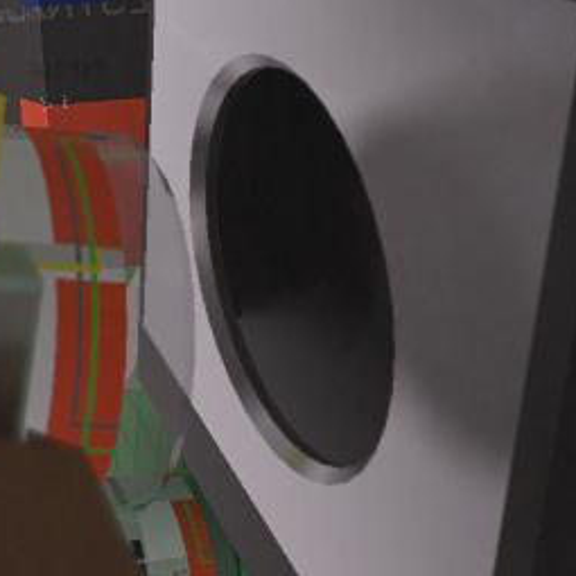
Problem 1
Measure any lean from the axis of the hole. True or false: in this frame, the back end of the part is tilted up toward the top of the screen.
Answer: True
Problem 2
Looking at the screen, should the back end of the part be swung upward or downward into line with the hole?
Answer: downward
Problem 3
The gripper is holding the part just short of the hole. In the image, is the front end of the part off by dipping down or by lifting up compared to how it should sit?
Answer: down
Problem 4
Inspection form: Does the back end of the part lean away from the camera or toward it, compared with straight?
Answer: The back end leans 3° toward the camera.
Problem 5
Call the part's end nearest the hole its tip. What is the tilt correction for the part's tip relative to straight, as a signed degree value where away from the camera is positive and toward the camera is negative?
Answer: -3°
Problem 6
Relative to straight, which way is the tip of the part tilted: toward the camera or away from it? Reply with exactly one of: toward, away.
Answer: away
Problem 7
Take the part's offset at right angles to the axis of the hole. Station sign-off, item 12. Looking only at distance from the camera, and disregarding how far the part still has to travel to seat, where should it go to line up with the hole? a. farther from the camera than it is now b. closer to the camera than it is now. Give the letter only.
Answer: b
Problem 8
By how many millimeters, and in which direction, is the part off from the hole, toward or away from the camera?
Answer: 3 mm away from the camera
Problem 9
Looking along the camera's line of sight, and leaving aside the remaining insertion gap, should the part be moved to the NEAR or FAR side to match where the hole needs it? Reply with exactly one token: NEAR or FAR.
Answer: NEAR
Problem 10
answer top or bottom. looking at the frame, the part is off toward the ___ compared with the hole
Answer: bottom
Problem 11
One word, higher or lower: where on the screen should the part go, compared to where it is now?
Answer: higher
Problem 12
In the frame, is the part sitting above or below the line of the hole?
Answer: Below
